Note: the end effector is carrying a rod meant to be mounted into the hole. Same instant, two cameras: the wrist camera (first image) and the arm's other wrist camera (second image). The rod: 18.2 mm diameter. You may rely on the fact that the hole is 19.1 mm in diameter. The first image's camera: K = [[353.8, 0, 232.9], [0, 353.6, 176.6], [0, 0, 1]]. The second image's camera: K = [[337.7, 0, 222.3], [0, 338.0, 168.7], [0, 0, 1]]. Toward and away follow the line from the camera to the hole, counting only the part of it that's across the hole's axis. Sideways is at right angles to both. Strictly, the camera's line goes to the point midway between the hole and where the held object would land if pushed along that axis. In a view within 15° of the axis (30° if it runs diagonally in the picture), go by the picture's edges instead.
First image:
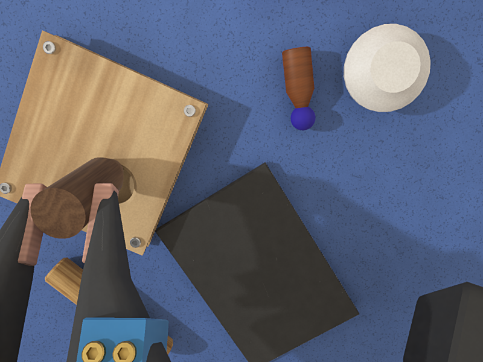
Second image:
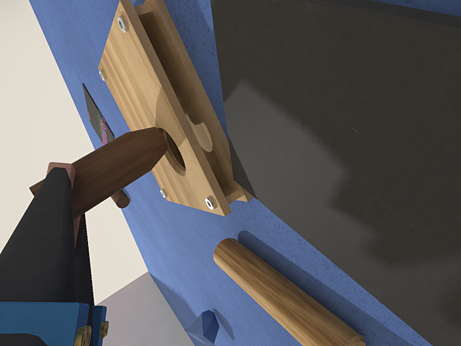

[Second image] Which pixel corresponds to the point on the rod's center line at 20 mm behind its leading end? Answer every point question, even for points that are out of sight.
(118, 163)
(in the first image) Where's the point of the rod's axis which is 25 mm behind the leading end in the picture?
(89, 188)
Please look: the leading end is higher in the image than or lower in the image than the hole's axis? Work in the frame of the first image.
Higher
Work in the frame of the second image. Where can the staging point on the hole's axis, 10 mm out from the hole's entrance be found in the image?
(149, 163)
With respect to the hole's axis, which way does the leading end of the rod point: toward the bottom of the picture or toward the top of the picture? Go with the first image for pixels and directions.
Up
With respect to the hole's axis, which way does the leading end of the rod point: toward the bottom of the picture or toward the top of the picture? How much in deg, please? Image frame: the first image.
5° up
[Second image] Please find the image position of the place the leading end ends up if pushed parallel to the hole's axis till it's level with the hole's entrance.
(161, 138)
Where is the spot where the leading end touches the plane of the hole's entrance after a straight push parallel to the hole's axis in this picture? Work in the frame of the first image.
(111, 170)
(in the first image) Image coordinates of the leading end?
(111, 170)
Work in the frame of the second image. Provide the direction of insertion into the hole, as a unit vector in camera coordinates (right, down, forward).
[0.80, -0.46, 0.38]
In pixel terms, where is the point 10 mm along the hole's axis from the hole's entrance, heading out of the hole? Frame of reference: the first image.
(105, 191)
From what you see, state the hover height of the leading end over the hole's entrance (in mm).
0.7
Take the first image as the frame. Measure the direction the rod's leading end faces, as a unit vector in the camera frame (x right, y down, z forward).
[0.02, -0.30, 0.95]
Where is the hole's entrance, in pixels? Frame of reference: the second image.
(171, 152)
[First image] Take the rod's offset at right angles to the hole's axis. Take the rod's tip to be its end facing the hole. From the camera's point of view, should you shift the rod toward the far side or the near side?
The far side
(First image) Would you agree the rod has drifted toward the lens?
Yes
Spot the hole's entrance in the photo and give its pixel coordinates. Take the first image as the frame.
(113, 185)
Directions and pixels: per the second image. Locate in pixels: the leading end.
(160, 138)
